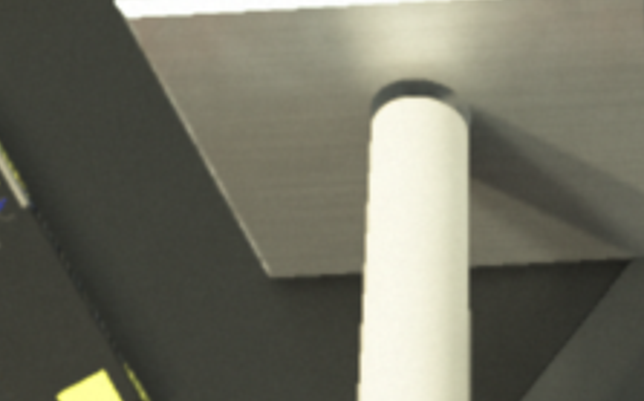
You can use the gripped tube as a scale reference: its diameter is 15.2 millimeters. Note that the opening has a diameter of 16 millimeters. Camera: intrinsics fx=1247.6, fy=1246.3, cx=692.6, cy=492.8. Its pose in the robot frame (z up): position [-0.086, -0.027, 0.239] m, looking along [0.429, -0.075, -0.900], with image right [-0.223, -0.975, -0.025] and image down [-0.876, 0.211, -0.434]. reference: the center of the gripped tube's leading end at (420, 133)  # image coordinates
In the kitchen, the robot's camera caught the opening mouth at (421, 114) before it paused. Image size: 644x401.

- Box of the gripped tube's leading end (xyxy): [372, 97, 467, 166]
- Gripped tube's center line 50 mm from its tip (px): (414, 389)
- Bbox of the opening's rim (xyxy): [371, 78, 470, 148]
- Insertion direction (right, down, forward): [-0.05, -0.90, 0.44]
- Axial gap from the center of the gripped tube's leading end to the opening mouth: 0.004 m
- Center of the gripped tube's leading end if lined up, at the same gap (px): (420, 131)
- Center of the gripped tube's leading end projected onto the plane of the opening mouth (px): (421, 116)
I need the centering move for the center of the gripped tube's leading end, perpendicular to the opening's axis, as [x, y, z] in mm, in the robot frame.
[0.0, 0.0, 0.3]
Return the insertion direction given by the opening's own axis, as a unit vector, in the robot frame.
[0.98, -0.17, 0.00]
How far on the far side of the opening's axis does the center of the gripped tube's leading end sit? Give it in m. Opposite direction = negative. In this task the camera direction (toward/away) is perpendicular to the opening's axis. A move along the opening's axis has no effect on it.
0.000
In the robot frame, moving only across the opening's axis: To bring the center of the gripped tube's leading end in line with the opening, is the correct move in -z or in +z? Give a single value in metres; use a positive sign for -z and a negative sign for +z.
0.000
